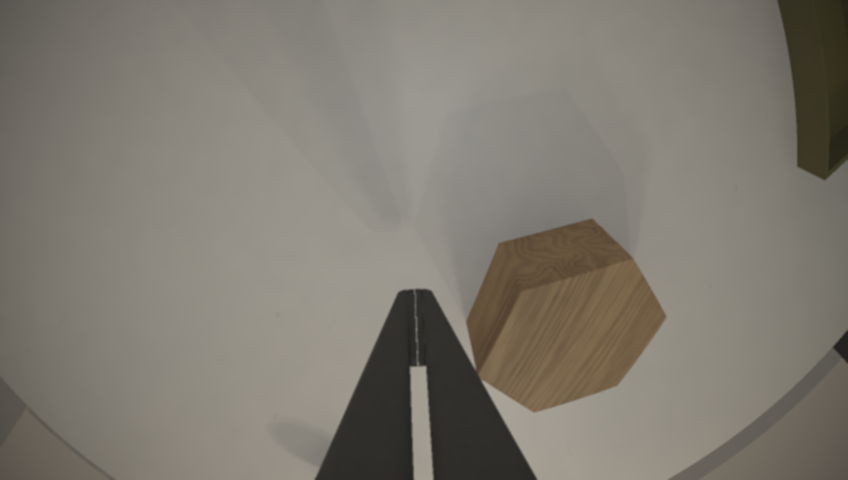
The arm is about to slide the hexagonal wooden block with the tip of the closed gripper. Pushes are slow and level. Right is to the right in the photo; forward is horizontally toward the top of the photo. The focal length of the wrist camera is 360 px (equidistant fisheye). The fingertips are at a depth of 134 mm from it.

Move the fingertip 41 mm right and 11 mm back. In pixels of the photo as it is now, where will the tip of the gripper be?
(516, 311)

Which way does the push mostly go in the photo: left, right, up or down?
right

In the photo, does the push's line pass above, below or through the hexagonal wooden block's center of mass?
Through it

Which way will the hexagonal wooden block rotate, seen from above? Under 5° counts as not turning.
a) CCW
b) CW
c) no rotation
c
